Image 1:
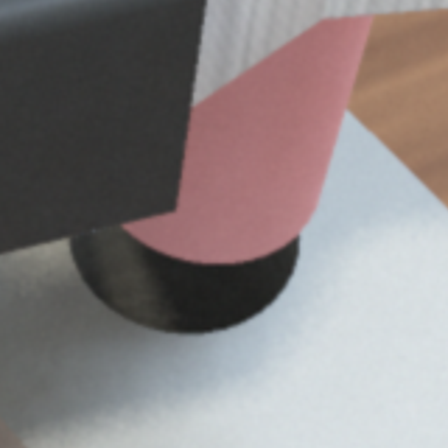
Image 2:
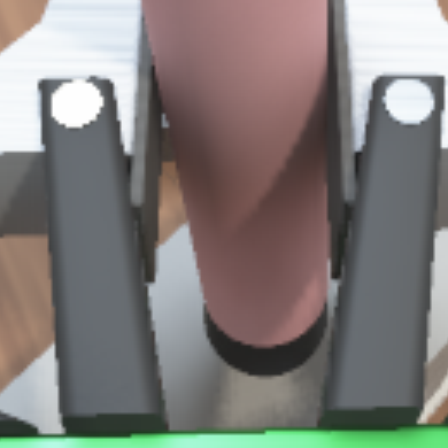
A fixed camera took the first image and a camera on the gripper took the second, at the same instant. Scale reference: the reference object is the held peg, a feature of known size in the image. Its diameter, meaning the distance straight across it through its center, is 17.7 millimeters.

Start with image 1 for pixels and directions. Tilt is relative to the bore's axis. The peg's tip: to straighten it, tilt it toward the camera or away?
Away, by 4°.
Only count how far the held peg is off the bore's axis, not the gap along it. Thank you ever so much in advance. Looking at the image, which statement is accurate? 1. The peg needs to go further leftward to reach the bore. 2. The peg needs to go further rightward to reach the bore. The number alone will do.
1
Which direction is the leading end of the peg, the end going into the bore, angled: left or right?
left
